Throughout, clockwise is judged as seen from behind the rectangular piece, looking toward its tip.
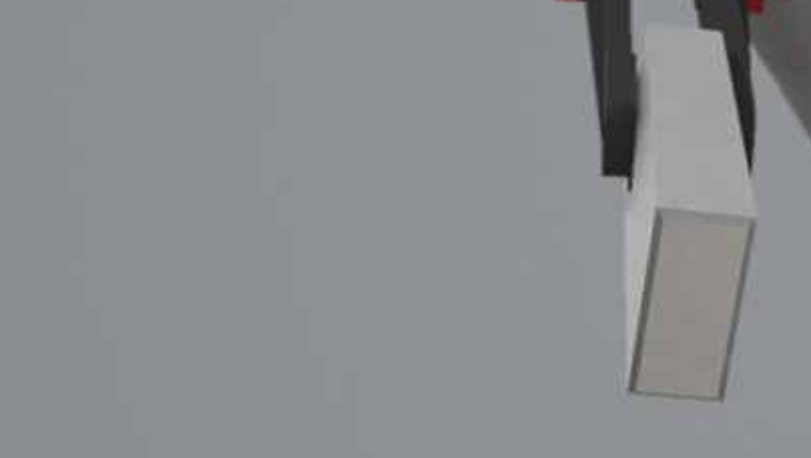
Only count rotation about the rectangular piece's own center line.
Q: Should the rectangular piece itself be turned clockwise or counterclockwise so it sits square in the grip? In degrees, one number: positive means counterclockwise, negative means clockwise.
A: -4
